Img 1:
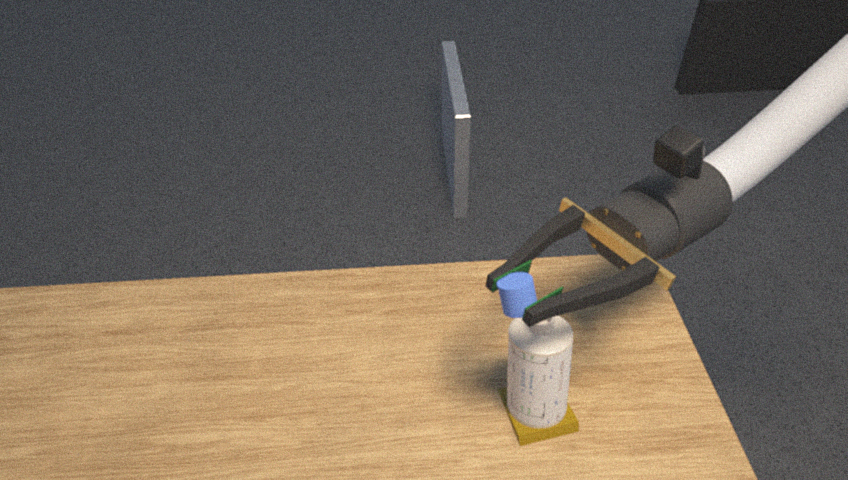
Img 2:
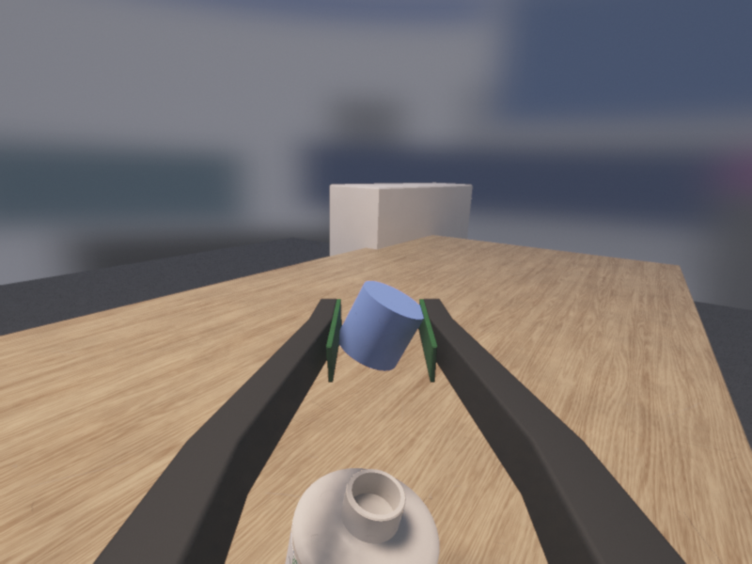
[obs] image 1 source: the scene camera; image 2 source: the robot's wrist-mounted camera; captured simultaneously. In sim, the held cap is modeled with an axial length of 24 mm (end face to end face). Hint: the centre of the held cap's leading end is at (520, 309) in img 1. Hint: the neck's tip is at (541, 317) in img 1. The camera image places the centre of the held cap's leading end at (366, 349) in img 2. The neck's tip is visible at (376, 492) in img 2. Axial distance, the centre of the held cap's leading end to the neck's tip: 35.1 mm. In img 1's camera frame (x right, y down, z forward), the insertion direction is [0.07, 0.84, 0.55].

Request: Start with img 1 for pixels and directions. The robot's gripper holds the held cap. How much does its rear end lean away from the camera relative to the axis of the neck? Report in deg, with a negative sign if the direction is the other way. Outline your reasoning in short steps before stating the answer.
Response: Leading end at (520, 309)
20 mm back along its center line: (515, 285)
If it were straight, that would be at (521, 288)
The difference has a component of 2.8 px further from the camera
At about 0.83 px/mm, that's 2.8 / 0.83 = 3.4 mm
Its rear end leans asin(3.4 / 20) = 10° that way, so its leading end points nearer to the camera
Answer: 10
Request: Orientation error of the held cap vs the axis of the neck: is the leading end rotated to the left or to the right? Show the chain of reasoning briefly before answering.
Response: Leading end at (520, 309)
20 mm back along its center line: (515, 285)
If it were straight, that would be at (521, 288)
The difference has a component of 5.5 px to the left
At about 1.37 px/mm, that's 5.5 / 1.37 = 4.0 mm
Its rear end leans asin(4.0 / 20) = 12° that way, so its leading end points to the right
Answer: Right
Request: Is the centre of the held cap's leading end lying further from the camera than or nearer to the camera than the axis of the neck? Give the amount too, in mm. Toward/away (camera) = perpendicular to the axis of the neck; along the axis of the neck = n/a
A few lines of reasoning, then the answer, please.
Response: Img 1: leading end at (520, 309), neck at (541, 317)
Img 2: leading end at (366, 349), neck at (376, 492)
Let g be the gap along the axis, d the offset away from img 1's camera, and s the offset to the right in img 1
s ≈ -16.4 mm
In img 1 it looks 4.7 mm out along the axis: 0.76 g + 0.65 d + 0.01 s = 4.7
In img 2 it looks 47.6 mm out along the axis: 0.69 g - 0.41 d - 0.6 s = 47.6
Solving: g = 34.9 mm, d = -33.3 mm
Answer: 33.3 mm nearer
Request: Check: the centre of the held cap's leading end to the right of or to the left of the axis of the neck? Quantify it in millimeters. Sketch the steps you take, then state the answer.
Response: Leading end at (520, 309), neck at (541, 317)
Gap along the axis ≈ 35.1 mm
Pushed straight on, it lands at (519, 343)
Its miss has a component of 20.7 px to the left
Scale that way ≈ 1.26 px/mm
Offset = 20.7 / 1.26 = 16.4 mm
Answer: 16.4 mm left
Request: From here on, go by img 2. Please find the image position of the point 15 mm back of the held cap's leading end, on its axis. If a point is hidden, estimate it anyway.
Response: (383, 319)
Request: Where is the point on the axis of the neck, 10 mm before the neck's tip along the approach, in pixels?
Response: (382, 470)
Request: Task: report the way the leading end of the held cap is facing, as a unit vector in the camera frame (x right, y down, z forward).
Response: [-0.45, 0.84, 0.30]
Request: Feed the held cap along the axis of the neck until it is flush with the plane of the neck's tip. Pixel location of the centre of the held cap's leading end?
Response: (351, 420)
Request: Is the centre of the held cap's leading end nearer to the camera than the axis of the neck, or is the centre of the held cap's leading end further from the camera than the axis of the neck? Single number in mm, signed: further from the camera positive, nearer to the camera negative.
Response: 33.6
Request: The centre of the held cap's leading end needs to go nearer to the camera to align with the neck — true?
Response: Yes
